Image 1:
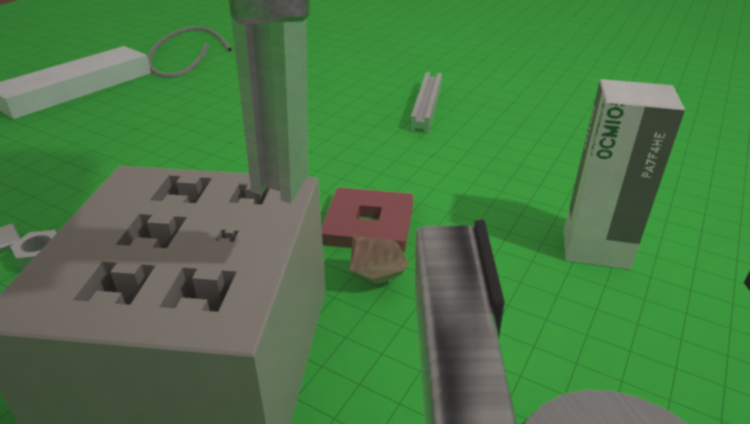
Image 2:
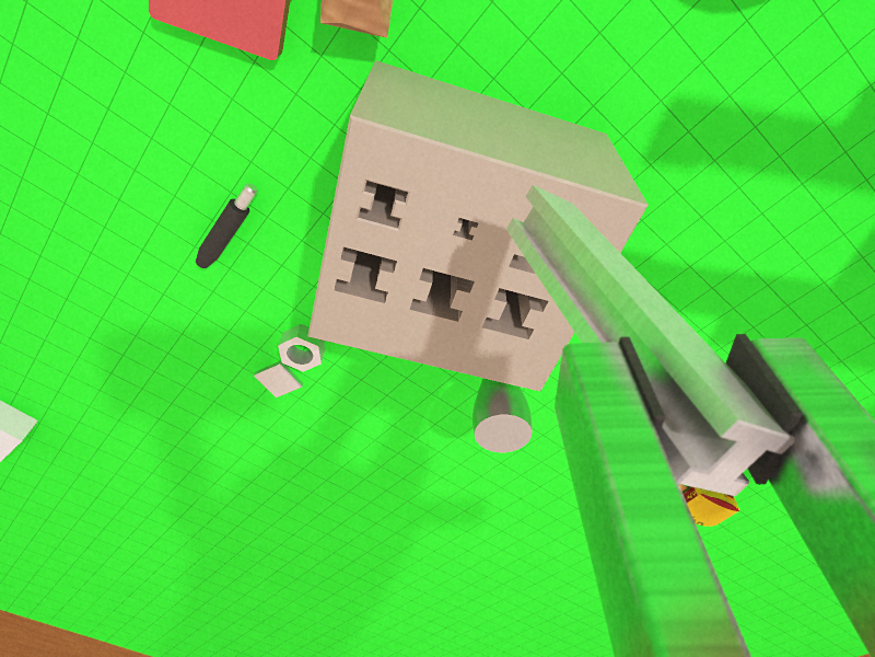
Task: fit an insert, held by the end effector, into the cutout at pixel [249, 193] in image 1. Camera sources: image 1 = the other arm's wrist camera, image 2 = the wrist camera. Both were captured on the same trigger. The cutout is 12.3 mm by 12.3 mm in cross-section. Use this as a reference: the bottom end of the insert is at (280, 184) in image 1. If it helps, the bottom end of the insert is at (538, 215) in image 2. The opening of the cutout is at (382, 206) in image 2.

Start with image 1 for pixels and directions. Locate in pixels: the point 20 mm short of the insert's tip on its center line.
(276, 129)

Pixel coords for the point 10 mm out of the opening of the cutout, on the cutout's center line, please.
(246, 169)

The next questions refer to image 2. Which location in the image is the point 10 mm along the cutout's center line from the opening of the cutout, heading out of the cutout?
(378, 222)

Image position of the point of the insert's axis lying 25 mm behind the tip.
(580, 267)

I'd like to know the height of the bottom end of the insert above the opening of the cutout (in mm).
28.5 mm

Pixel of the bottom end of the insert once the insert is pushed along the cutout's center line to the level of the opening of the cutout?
(527, 168)

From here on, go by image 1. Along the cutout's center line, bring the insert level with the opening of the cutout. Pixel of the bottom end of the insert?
(288, 261)

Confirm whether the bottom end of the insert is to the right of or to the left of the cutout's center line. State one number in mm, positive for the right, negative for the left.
+9.9

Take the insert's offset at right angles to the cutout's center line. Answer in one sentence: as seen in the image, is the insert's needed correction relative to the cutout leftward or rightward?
Its needed correction is leftward.

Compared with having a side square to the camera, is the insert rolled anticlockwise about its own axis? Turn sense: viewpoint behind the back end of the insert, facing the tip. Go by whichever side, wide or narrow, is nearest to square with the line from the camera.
no

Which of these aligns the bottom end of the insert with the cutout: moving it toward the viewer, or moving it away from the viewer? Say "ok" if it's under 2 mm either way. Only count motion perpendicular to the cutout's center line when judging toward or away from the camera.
away

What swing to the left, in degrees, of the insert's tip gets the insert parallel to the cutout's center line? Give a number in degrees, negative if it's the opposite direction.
-1

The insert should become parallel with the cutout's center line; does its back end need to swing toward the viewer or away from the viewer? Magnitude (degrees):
away, 13°

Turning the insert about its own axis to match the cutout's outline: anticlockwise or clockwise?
anticlockwise

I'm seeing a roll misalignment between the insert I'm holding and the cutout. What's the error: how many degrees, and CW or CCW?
11° CW

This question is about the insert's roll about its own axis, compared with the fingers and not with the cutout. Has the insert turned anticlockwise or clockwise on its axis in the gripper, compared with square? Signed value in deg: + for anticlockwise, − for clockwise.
-29
